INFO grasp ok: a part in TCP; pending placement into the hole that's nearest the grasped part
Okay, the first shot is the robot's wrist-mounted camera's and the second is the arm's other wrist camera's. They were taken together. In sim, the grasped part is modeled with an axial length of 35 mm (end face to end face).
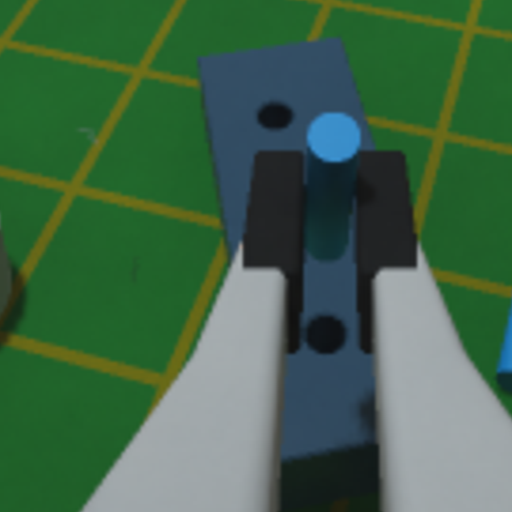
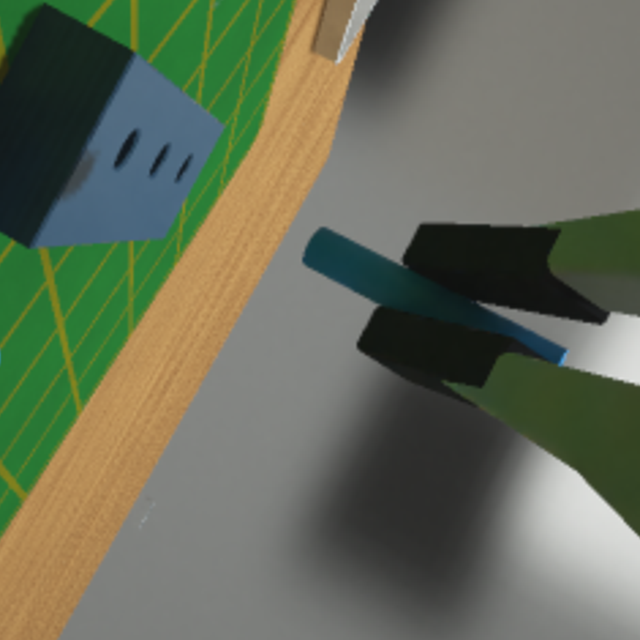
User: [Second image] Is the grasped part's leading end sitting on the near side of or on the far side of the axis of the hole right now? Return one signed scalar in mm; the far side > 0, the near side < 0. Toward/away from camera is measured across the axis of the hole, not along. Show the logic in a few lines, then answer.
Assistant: The second image: leading end at (314, 246), hole at (127, 150)
The first image: leading end at (326, 240), hole at (326, 332)
Let g be the gap along the axis, d the offset away from the second image's camera, and s the offset downward in the second image
s ≈ -1.1 mm
In the second image it looks 29.4 mm out along the axis: 0.97 g + 0.26 d = 29.4
In the first image it looks 12.0 mm out along the axis: 0.55 g + 0.82 d + 0.14 s = 12.0
Solving: g = 32.1 mm, d = -6.7 mm
Final answer: -6.7

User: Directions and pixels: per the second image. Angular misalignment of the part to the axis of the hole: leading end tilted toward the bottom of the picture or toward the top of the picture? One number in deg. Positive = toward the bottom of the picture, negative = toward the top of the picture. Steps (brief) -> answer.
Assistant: Leading end at (314, 246)
20 mm back along its center line: (443, 312)
If it were straight, that would be at (442, 317)
The difference has a component of 4.1 px toward the top of the picture
At about 7.45 px/mm, that's 4.1 / 7.45 = 0.6 mm
Its rear end leans asin(0.6 / 20) = 2° that way, so its leading end points toward the bottom of the picture
Final answer: 2

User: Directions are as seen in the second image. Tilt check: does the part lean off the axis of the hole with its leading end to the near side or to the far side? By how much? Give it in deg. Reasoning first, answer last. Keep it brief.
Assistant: If it were straight, the part would be seen about 89° from end-on
It's seen about 70° from end-on
Its rear end leans 89 - 70 = 19° to the near side, so its leading end points to the far side
Final answer: 19° to the far side

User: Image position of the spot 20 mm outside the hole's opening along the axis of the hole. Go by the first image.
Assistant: (326, 253)

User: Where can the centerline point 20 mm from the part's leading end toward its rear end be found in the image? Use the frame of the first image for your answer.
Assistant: (330, 186)

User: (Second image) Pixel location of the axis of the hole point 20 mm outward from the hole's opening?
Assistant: (240, 213)

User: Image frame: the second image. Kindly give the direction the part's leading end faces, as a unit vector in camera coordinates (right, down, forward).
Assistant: [-0.80, -0.41, 0.43]

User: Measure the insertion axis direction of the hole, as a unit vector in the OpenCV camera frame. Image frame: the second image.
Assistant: [-0.87, -0.48, 0.12]

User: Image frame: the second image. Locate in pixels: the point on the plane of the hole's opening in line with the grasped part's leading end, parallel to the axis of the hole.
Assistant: (120, 137)

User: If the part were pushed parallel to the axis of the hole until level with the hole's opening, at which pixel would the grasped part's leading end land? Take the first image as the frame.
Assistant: (326, 373)
